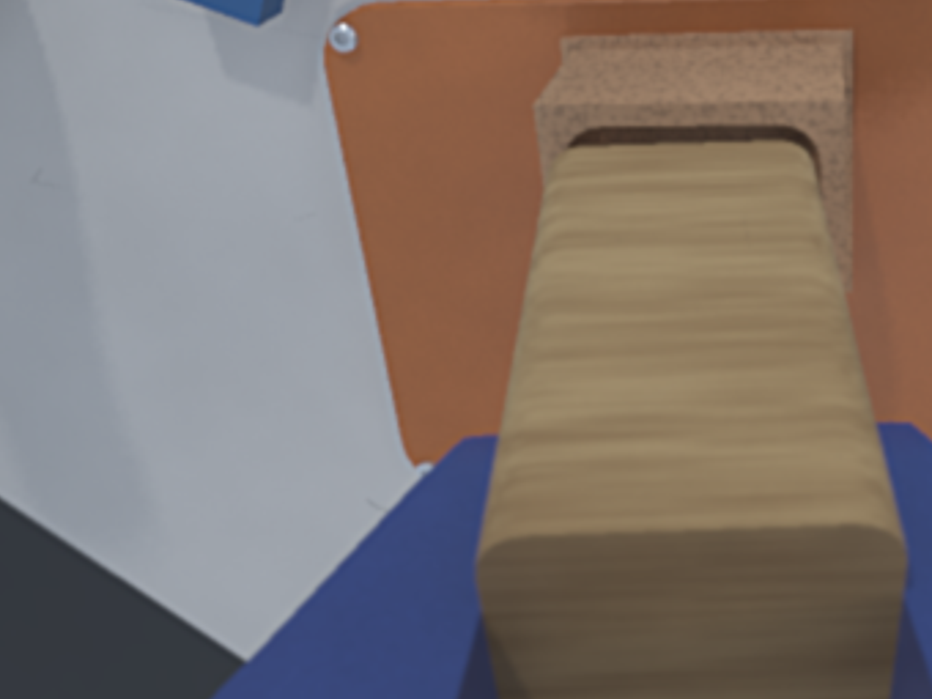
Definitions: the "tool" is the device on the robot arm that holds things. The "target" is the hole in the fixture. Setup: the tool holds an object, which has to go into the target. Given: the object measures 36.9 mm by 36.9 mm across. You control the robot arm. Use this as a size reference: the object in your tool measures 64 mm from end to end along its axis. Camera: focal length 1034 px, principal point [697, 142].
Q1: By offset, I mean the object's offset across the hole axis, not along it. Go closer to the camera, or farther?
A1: Farther.
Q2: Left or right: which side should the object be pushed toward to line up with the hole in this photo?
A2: right
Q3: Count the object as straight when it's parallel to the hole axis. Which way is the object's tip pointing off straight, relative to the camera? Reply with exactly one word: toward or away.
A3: toward
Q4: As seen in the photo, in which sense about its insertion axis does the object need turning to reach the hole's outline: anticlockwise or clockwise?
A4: anticlockwise
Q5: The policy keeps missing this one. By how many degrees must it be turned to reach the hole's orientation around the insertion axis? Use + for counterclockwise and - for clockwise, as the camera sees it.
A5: 3°
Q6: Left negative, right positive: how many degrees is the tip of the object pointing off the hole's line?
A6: -9°
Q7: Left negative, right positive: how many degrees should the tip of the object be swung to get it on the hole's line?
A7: 9°
